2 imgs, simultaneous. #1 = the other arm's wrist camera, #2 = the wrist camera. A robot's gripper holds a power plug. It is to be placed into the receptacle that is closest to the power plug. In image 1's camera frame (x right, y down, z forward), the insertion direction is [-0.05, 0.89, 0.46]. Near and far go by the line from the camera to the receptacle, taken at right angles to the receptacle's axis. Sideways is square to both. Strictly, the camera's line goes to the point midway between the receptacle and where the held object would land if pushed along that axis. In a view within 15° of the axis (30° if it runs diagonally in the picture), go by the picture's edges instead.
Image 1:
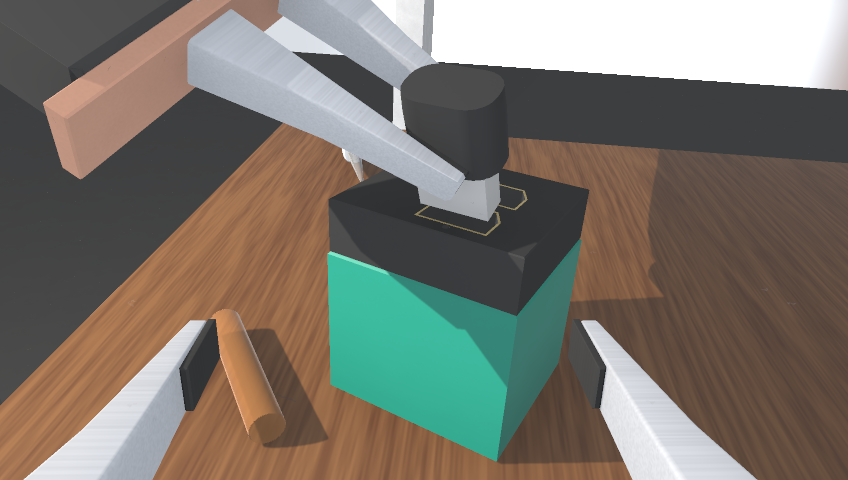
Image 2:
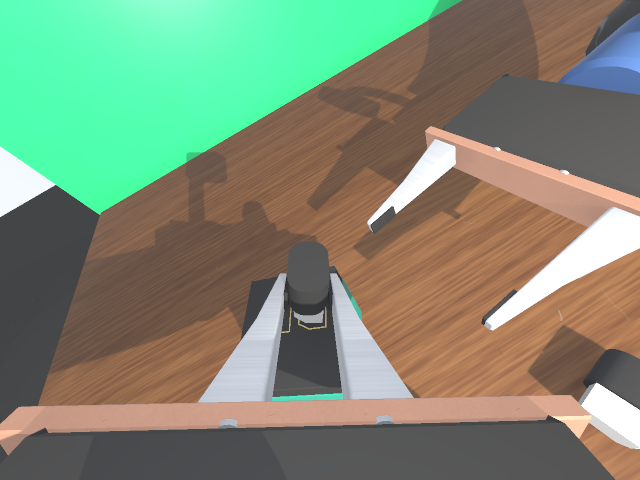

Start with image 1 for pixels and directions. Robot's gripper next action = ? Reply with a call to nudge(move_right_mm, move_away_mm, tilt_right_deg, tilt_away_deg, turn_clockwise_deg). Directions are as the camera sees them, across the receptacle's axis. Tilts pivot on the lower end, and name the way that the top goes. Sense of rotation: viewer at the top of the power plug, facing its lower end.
nudge(-0.2, 0.1, 9, 20, 1)
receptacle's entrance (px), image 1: [462, 215]
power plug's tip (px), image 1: [464, 196]
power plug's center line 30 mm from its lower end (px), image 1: [454, 113]
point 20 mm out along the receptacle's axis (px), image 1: [467, 152]
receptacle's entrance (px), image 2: [312, 308]
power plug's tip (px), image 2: [308, 303]
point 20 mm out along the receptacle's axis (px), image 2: [298, 292]
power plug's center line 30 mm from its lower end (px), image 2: [308, 274]
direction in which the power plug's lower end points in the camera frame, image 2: [-0.04, 0.63, 0.77]
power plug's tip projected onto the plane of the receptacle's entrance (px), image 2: [312, 308]
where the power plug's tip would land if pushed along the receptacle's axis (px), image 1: [462, 215]

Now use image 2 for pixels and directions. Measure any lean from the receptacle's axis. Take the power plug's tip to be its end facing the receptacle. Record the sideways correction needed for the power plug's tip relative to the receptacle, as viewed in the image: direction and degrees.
Right, 17°
